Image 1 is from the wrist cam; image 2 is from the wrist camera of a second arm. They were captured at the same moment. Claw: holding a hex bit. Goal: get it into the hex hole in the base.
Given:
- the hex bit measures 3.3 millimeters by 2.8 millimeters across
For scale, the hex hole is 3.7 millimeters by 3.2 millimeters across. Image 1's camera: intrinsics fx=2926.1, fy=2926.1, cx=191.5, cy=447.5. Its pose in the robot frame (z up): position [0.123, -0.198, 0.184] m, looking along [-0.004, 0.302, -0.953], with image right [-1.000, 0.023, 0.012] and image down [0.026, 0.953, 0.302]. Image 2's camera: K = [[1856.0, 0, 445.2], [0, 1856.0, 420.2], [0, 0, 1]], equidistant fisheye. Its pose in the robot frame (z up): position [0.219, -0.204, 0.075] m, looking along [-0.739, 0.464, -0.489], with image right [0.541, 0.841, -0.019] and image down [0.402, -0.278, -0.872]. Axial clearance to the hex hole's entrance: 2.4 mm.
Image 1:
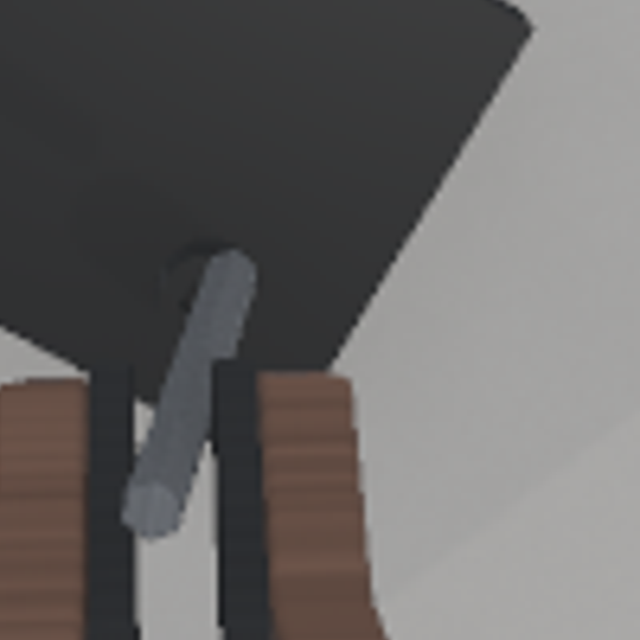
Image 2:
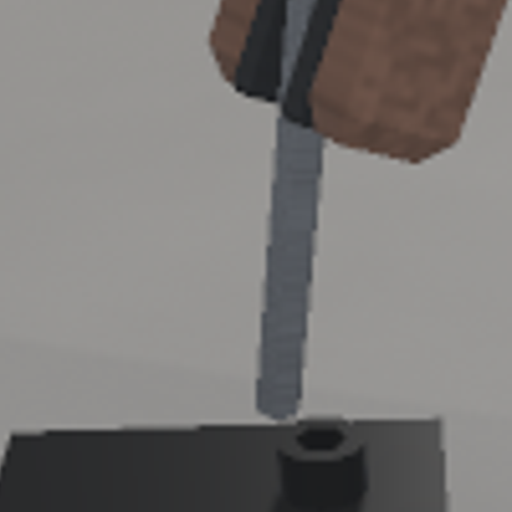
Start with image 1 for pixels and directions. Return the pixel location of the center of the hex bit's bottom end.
x=232, y=274
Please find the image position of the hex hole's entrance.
x=209, y=304
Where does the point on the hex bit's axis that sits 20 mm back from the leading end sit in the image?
x=192, y=392
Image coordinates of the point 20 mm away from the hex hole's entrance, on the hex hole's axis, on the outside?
x=215, y=398
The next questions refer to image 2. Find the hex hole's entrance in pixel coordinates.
x=321, y=438
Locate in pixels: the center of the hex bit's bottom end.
x=277, y=409
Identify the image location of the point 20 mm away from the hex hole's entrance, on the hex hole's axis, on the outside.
x=305, y=167
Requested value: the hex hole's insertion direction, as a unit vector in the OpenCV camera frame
[0.02, 0.87, 0.49]
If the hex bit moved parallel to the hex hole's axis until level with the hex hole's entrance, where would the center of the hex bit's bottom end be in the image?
x=279, y=440
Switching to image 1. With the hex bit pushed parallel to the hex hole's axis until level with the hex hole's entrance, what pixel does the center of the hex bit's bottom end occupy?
x=231, y=264
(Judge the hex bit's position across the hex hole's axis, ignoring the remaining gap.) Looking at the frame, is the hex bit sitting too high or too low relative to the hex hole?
Too high
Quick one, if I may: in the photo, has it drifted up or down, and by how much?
Up, 3 mm
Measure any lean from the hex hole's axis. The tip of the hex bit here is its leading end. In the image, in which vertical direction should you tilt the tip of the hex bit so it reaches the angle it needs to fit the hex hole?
Down
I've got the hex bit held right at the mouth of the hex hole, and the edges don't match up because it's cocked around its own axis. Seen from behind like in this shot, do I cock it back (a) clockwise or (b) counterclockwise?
a
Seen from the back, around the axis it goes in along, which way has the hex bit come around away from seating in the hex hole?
Counterclockwise
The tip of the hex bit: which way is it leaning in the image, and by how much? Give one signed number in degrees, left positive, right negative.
-8°
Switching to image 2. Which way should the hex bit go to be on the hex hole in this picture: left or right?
right
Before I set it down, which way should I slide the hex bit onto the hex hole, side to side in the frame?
Right
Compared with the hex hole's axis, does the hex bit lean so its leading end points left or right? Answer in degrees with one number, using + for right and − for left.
-7
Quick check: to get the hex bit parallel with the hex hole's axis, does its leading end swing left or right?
right
